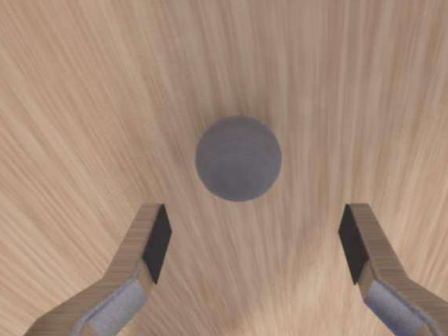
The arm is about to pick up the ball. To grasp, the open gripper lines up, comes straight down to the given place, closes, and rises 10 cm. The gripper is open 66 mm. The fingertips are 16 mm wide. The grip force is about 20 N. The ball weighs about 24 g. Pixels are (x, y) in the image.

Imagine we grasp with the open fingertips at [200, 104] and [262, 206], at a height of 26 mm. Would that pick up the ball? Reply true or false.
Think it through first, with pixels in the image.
Way in: clear.
The fingers overlap it by 17 mm from their tips.
Width at the pads: 40 mm
Once gripped, the pads press on it about 10° from head-on.
Weight: about 24 g
Center of mass: [238, 158], 1 mm horizontally from the middle of where it's gripped
The pads can hold that.
Answer: true
